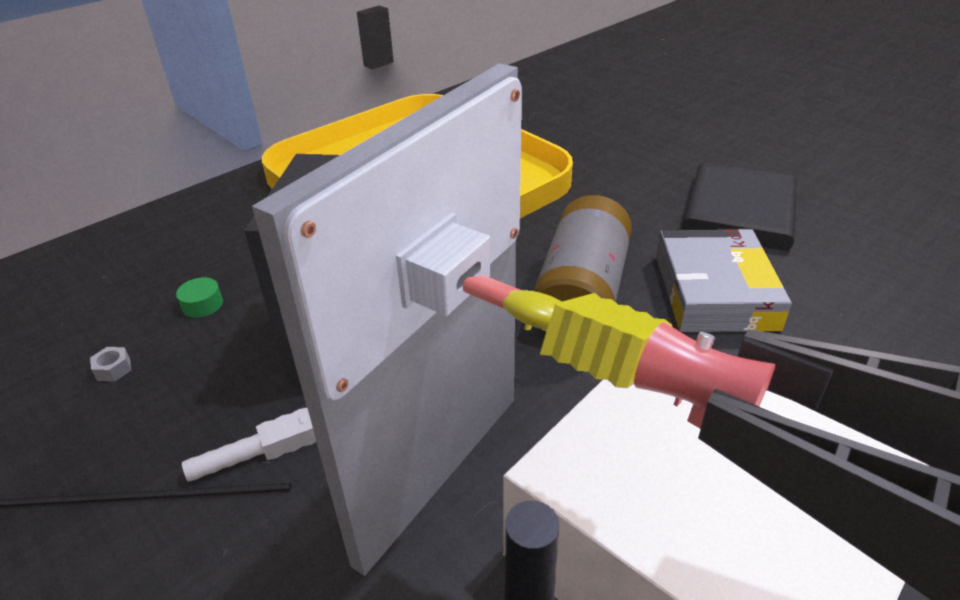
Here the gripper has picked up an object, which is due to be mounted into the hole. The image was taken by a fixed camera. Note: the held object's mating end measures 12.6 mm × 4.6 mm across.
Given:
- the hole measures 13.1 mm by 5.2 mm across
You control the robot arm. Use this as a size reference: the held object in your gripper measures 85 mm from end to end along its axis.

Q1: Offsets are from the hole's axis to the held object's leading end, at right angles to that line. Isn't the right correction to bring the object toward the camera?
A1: No

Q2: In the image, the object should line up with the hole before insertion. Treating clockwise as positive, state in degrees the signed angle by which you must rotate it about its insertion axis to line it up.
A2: -28°

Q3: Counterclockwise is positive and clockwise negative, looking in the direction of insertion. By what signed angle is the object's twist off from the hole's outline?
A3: -28°

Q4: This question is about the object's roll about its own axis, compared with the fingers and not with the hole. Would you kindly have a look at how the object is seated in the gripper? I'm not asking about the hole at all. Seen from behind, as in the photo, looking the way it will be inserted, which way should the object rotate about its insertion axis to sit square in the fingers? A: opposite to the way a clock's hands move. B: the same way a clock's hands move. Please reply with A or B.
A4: A

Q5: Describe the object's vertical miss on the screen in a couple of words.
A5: Too far down

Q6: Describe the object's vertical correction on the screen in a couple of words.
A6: Move it up

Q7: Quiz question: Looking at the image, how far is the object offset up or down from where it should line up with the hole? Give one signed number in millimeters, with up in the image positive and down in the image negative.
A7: -1.6 mm
